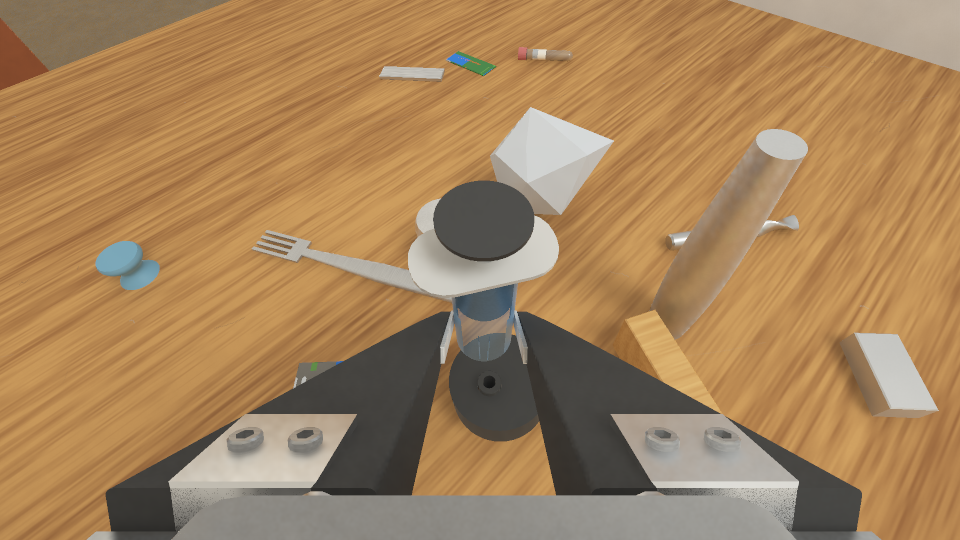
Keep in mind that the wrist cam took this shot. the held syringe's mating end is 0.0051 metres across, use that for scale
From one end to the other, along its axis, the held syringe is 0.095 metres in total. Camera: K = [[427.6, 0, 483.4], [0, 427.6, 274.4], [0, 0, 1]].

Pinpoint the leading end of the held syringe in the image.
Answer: x=483, y=357
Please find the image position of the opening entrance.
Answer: x=489, y=381
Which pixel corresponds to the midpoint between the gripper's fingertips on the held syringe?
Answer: x=483, y=316
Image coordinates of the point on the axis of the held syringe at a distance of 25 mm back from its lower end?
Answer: x=483, y=332
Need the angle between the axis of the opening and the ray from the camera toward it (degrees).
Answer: 20
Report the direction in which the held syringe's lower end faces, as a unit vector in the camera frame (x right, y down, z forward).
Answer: [0.00, 0.55, 0.84]
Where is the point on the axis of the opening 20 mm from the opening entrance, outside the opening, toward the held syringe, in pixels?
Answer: x=487, y=366
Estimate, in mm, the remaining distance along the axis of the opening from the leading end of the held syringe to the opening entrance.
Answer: 32.4 mm
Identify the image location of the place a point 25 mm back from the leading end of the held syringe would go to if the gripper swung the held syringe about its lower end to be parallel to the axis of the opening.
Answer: x=480, y=331
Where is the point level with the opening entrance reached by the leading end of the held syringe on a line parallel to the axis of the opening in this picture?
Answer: x=486, y=383
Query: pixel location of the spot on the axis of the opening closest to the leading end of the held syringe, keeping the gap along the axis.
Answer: x=486, y=355
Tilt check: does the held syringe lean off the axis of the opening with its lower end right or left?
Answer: Left
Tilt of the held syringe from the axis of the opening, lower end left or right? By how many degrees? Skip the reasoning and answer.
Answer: 2° left
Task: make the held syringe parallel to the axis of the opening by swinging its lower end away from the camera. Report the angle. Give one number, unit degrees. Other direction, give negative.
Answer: -2
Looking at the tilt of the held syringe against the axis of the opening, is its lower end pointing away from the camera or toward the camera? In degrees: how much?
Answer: 2° away
